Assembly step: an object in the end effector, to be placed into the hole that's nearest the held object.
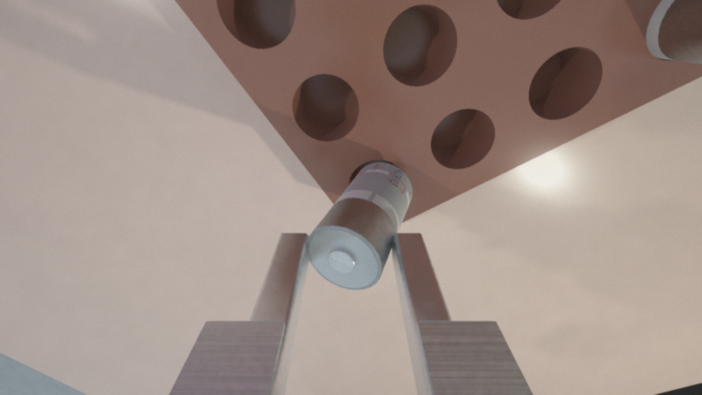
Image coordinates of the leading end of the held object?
[383, 189]
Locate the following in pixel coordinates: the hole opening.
[377, 186]
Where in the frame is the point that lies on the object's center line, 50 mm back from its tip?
[351, 243]
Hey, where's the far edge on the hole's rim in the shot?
[381, 210]
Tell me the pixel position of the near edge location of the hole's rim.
[372, 160]
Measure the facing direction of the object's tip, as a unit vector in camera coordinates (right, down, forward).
[0.36, -0.49, 0.80]
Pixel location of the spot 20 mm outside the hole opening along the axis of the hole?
[380, 204]
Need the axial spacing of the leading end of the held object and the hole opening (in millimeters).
7 mm
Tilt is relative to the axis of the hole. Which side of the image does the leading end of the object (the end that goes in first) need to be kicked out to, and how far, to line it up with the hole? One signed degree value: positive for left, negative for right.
21°
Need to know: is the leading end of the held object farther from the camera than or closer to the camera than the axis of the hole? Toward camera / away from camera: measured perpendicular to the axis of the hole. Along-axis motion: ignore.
Closer
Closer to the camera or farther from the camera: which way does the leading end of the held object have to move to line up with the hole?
Farther
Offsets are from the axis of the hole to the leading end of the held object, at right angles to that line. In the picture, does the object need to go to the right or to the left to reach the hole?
It needs to go to the left.
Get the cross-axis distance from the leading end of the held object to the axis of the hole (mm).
4 mm
